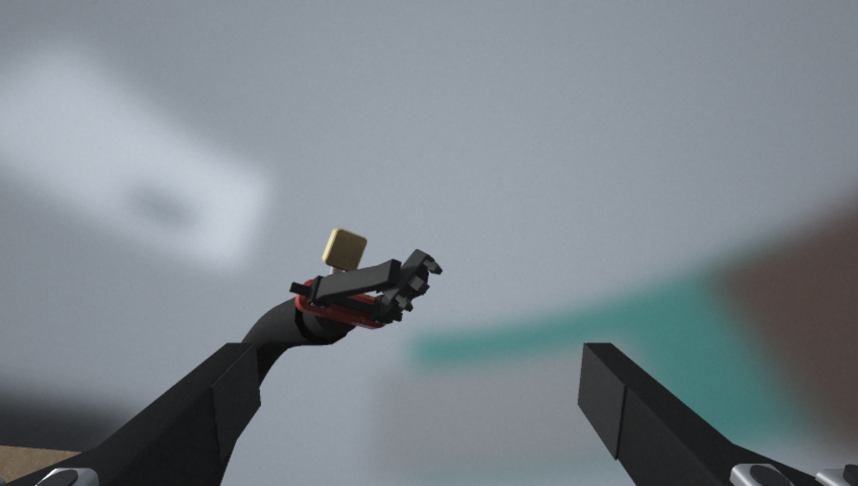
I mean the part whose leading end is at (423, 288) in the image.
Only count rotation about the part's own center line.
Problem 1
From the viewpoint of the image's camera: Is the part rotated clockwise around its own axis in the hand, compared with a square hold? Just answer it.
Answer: yes

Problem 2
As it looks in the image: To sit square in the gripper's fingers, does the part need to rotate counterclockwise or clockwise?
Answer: counterclockwise
